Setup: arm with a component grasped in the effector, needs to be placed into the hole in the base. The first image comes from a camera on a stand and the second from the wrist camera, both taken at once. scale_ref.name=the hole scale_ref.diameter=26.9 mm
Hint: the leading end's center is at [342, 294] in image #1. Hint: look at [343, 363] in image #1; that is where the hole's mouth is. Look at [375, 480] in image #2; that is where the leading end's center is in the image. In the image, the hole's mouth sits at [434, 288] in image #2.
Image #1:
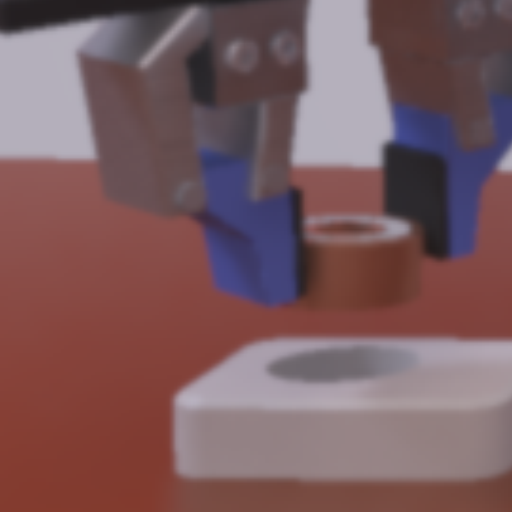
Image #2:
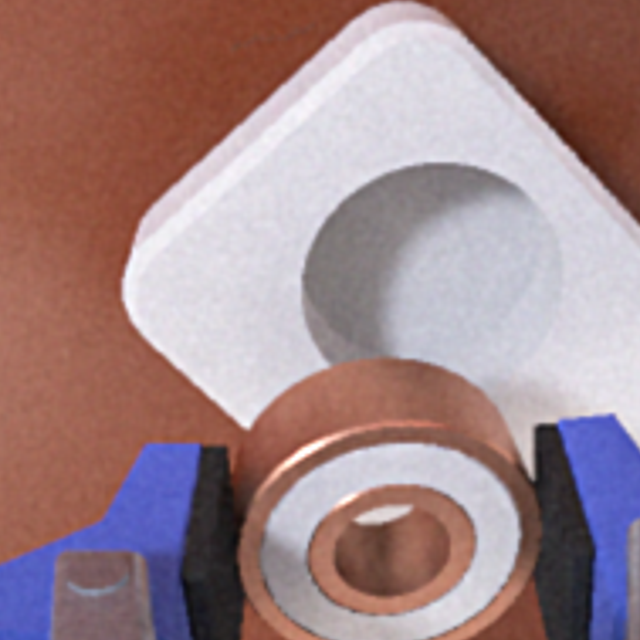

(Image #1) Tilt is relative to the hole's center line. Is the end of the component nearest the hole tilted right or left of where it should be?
left

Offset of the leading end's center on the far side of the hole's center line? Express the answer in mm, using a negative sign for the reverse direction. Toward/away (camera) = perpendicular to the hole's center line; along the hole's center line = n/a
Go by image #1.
-14.7

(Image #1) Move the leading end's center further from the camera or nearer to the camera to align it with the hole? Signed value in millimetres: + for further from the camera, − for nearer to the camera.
14.7
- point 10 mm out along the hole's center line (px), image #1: [343, 307]
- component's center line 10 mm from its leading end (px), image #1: [345, 236]
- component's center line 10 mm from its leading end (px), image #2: [390, 543]
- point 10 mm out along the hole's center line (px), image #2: [448, 329]
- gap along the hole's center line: 15.5 mm
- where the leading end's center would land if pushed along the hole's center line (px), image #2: [362, 403]
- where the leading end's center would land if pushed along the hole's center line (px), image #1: [344, 383]
